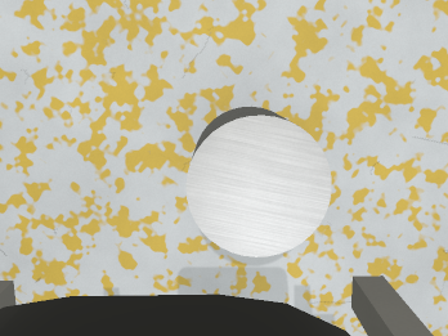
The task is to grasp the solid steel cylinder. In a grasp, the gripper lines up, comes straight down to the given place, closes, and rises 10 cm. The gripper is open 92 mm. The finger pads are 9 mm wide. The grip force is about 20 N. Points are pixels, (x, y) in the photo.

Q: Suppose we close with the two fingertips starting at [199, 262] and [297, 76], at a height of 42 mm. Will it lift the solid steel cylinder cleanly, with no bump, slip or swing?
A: Yes
